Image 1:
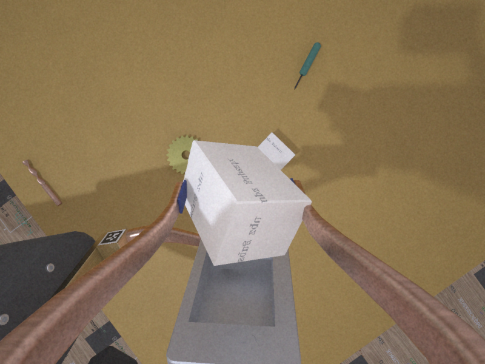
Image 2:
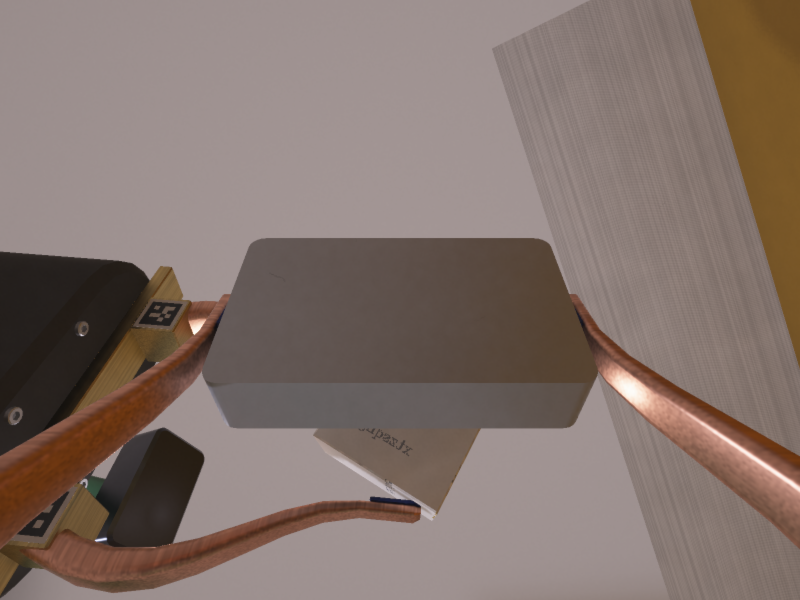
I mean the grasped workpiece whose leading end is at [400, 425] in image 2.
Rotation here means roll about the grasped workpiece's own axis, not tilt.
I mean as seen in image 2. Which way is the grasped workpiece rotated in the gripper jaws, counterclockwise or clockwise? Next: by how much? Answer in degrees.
26 deg clockwise
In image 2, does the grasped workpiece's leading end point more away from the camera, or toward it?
Toward
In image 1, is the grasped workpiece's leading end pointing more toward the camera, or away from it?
Away
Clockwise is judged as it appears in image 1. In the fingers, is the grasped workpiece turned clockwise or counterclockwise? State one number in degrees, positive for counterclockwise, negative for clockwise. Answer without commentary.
+26
